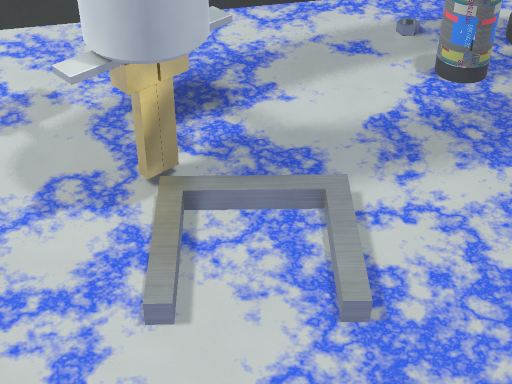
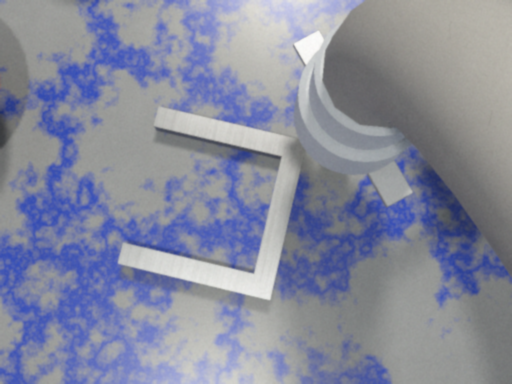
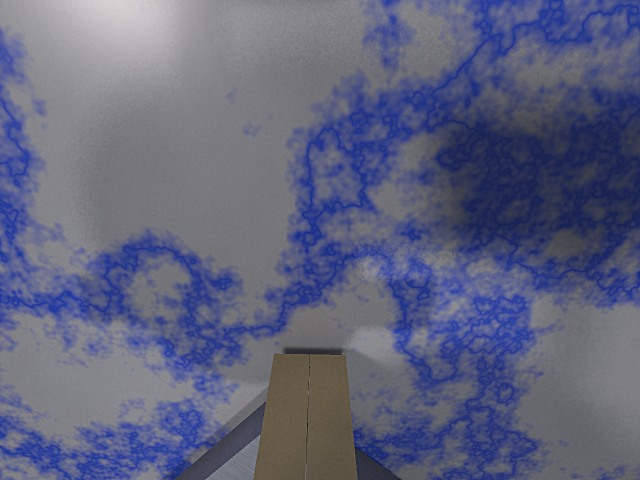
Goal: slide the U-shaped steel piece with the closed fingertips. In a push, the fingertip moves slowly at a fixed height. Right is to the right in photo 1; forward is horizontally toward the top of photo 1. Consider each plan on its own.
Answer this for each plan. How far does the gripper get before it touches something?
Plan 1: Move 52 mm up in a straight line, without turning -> All the way
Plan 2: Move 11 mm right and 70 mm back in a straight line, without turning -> About 18 mm
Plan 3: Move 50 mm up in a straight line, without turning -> All the way
